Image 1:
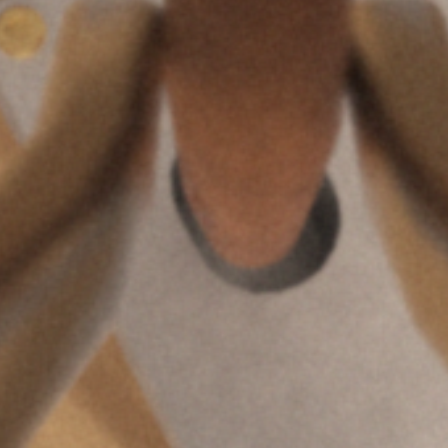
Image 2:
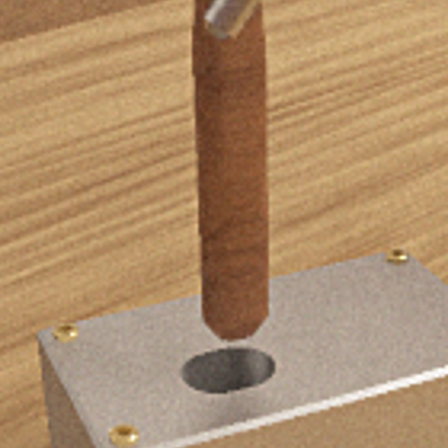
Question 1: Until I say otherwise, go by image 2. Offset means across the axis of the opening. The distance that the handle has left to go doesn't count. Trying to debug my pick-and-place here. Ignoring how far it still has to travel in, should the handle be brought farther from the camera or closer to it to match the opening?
Farther

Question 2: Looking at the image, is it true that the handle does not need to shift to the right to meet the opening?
Yes

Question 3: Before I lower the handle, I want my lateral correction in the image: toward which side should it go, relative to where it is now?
The left.

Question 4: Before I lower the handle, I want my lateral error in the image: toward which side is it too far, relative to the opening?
The right.

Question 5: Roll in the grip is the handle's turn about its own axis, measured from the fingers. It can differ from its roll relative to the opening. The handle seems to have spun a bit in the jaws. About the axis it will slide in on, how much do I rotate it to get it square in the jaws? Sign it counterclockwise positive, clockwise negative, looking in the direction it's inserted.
-28°
